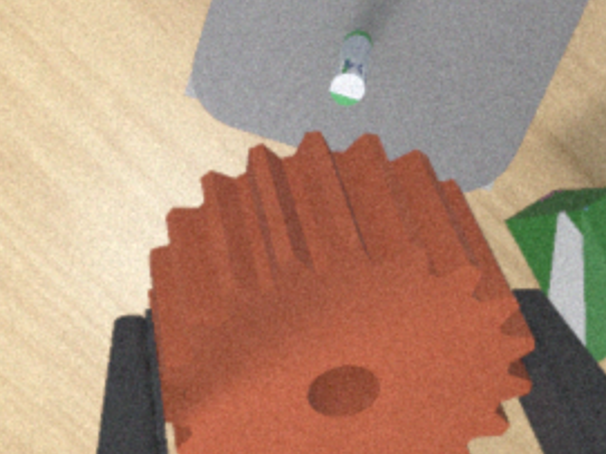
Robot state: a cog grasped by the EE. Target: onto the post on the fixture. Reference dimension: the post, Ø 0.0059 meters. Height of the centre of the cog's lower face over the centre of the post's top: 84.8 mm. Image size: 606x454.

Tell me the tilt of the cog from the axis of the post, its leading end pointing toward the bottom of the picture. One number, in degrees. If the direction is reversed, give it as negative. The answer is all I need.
-13
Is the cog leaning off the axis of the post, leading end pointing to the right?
no
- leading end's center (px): (308, 270)
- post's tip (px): (347, 89)
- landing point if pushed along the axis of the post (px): (349, 87)
